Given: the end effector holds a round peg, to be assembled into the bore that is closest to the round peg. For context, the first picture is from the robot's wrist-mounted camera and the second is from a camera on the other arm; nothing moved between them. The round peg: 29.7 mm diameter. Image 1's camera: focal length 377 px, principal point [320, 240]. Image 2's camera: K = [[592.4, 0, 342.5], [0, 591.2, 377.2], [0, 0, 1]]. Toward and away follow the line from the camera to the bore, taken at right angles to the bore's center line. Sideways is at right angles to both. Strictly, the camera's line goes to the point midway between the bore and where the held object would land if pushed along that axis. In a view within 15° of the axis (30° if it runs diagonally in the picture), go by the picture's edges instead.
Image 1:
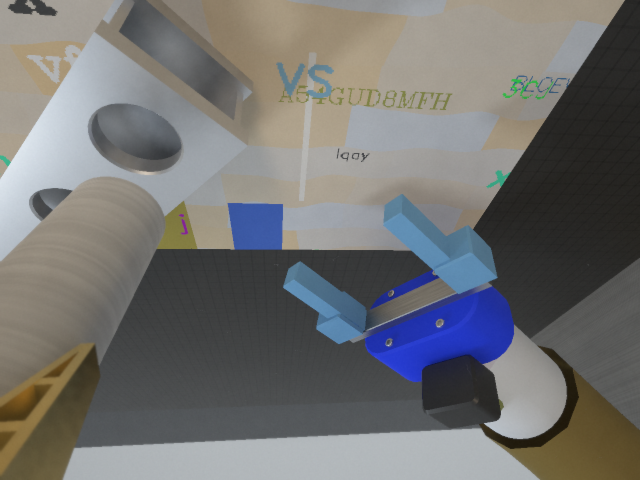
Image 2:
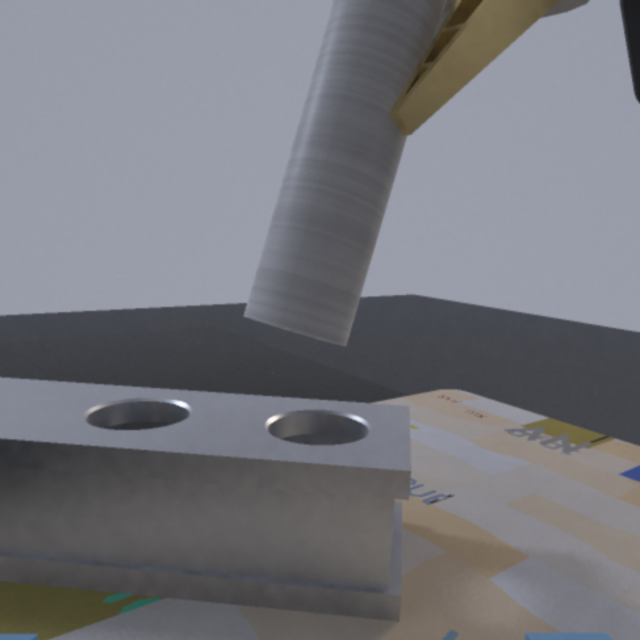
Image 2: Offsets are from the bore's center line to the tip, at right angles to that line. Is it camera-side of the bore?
Yes.
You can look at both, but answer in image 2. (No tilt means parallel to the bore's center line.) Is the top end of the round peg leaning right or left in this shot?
Right.
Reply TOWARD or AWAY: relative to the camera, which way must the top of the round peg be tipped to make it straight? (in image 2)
TOWARD
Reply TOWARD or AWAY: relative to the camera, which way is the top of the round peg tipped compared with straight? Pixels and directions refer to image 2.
AWAY
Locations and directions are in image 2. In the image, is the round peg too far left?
Yes
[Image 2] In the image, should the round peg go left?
No
